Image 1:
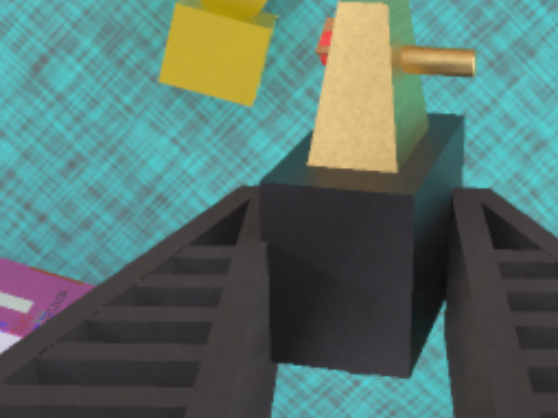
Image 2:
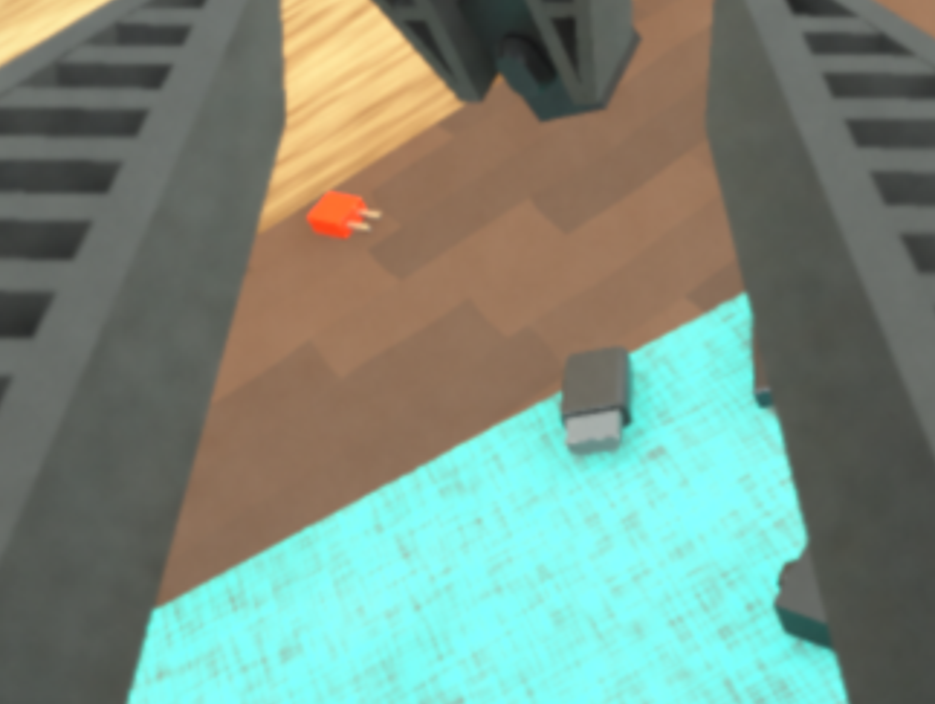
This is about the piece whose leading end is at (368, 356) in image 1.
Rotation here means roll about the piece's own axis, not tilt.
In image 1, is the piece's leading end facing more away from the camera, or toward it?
away
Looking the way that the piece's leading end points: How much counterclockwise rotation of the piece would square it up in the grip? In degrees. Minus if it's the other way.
13
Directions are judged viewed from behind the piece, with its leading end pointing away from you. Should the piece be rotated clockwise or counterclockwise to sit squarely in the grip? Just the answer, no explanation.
counterclockwise
